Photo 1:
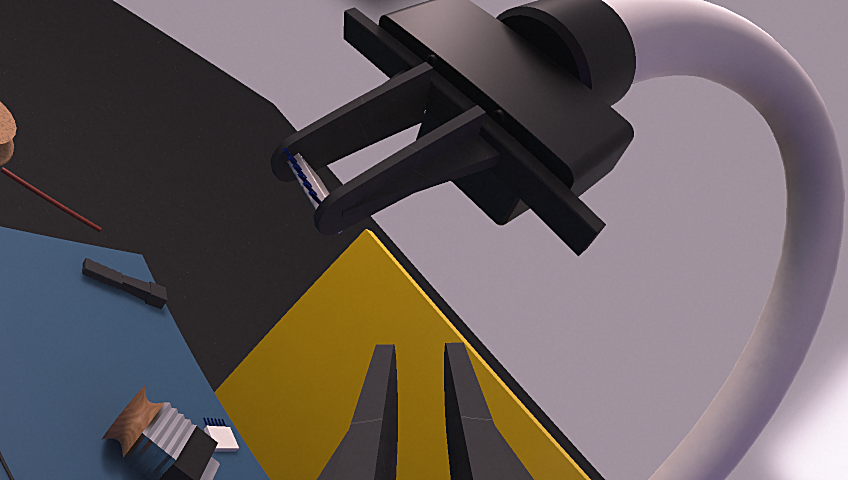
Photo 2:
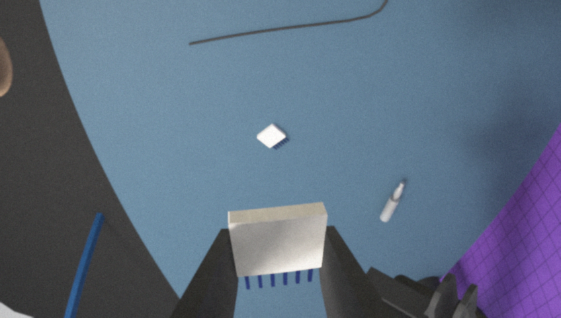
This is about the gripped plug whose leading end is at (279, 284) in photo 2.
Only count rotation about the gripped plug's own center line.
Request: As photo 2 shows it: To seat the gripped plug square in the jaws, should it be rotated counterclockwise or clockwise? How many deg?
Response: Clockwise, 7°
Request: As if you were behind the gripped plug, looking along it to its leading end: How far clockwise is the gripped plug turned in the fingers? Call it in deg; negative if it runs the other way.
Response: -7
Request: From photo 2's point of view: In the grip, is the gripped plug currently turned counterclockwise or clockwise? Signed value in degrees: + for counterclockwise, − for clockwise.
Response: 7
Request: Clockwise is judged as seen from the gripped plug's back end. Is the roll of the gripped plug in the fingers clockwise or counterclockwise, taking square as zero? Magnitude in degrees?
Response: Counterclockwise, 7°
